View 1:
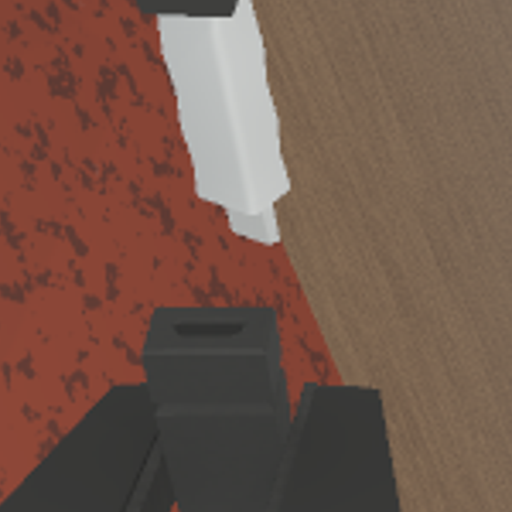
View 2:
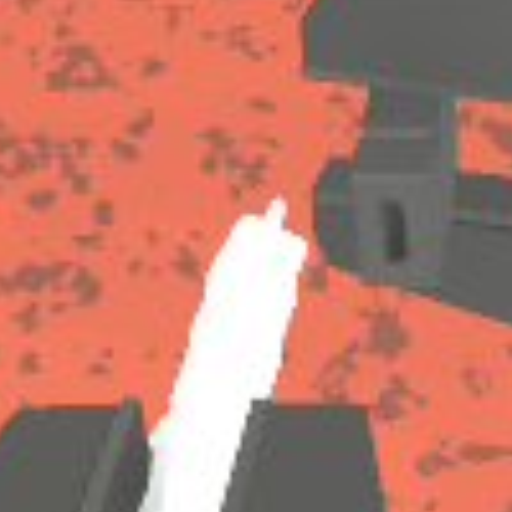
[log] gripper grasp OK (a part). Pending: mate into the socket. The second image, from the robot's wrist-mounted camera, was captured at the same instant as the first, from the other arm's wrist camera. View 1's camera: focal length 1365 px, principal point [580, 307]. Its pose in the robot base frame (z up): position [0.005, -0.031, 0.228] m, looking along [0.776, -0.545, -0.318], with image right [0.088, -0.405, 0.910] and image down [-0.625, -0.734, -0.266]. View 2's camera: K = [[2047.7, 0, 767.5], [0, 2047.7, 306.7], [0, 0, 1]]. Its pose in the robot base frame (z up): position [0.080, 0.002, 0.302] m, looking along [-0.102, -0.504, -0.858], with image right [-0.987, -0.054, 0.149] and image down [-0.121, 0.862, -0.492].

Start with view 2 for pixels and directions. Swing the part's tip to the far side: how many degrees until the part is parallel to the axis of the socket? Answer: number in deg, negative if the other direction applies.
3

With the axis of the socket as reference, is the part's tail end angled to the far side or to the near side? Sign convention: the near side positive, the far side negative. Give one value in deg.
-3

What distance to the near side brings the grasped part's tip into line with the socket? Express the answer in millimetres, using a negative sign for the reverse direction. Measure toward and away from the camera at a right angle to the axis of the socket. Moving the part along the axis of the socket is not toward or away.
0

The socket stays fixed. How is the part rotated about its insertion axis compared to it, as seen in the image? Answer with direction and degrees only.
clockwise 32 degrees
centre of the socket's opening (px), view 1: [208, 327]
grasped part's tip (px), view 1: [253, 235]
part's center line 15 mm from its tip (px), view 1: [223, 93]
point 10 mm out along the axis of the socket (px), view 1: [190, 236]
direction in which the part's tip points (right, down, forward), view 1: [0.02, 0.76, 0.65]
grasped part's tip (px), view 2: [268, 222]
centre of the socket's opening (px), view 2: [393, 233]
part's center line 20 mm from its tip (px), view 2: [224, 384]
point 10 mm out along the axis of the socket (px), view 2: [379, 304]
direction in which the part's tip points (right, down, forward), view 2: [-0.04, -0.60, 0.80]
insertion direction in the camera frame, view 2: [-0.05, -0.56, 0.82]
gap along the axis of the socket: 3 mm
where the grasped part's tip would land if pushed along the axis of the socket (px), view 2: [274, 201]
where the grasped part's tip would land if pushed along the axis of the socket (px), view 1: [258, 261]

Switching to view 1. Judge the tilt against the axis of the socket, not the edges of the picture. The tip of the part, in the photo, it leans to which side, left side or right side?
right
